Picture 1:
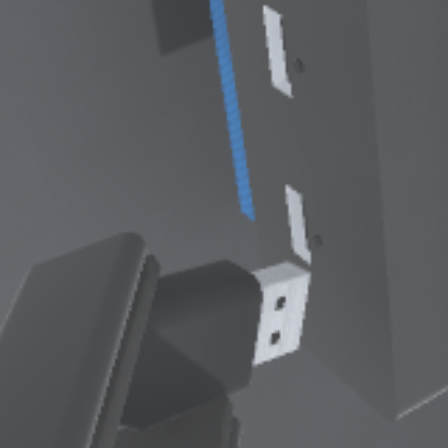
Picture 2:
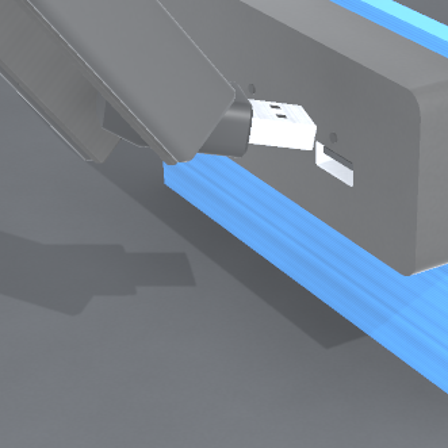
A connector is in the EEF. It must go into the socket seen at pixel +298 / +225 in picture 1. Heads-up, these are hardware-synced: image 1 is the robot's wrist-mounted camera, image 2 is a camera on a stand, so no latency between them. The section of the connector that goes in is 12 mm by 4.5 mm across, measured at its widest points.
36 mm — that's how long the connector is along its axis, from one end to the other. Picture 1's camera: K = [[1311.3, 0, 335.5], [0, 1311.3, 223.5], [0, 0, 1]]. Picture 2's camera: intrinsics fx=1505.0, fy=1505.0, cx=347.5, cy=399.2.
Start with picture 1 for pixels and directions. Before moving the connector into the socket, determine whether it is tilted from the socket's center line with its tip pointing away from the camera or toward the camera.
away

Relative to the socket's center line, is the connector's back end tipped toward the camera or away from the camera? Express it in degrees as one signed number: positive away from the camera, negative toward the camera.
-23

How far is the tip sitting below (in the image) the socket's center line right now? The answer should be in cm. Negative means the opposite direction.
1.00

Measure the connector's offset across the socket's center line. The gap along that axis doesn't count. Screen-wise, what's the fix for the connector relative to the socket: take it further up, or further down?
Take it further up on the screen.

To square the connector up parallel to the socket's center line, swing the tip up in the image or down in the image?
up

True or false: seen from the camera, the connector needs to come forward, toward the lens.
False

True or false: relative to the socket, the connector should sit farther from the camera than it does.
True

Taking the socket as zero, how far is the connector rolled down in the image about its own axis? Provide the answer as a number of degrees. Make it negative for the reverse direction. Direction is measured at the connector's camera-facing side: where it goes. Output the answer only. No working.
-2

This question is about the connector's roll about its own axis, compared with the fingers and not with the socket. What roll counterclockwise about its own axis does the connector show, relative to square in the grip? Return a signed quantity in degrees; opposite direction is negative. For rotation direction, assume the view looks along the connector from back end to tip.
-21
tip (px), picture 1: (293, 305)
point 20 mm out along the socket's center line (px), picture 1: (181, 281)
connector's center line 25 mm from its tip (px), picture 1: (160, 349)
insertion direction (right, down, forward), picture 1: [0.81, -0.40, 0.43]
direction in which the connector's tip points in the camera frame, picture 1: [0.65, -0.18, 0.74]
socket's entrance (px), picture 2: (334, 164)
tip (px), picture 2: (307, 127)
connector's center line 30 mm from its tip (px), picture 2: (138, 107)
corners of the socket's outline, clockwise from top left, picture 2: (315, 140), (353, 163), (352, 187), (316, 164)
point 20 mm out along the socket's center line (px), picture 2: (240, 189)
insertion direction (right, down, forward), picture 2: [0.83, -0.30, 0.48]
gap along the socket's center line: 0.85 cm
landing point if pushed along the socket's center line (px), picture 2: (347, 117)
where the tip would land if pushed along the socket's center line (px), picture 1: (342, 280)

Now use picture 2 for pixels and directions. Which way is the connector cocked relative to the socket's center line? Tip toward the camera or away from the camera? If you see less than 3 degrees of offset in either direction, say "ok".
toward

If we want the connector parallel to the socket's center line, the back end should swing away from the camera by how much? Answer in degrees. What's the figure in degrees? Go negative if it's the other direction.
-13
